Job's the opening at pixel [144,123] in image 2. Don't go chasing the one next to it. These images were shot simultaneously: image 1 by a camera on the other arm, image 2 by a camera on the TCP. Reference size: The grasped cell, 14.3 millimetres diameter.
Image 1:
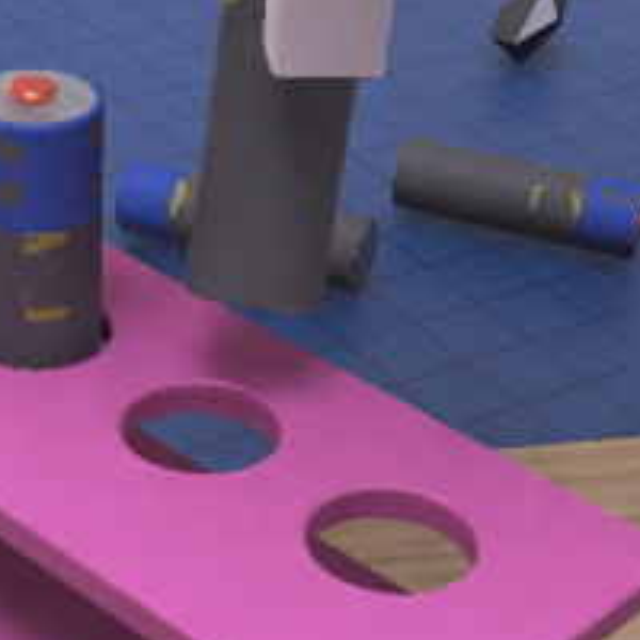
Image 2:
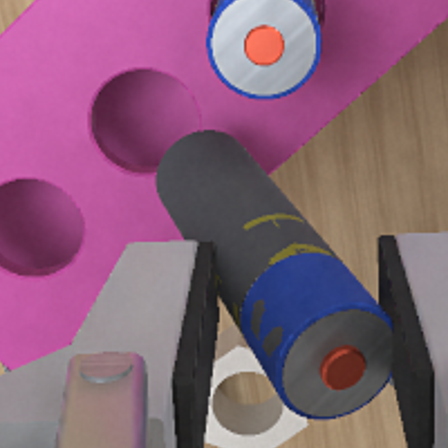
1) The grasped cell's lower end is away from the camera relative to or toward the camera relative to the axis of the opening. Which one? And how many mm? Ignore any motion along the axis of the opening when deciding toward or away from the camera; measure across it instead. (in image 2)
Away, 1.9 mm
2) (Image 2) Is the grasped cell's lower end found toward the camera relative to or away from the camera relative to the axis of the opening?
Away
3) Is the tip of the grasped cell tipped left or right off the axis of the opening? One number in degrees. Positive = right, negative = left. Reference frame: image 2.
-21
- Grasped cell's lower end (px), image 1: [252, 300]
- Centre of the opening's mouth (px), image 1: [201, 424]
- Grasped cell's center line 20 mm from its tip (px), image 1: [281, 100]
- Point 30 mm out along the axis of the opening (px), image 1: [215, 151]
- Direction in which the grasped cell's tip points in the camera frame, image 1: [-0.14, 0.94, 0.32]
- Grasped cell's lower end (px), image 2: [203, 174]
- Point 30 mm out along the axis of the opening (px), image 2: [115, 186]
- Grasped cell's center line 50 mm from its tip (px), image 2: [340, 364]
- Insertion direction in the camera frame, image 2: [-0.01, -0.28, 0.96]
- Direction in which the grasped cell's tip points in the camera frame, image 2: [-0.35, -0.37, 0.86]
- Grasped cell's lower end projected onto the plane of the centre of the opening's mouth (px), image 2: [207, 156]
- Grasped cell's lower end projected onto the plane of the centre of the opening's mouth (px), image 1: [247, 375]
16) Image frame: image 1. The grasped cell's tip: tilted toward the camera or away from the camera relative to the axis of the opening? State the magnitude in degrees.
Toward, 21°
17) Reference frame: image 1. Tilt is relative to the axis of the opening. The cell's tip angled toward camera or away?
toward
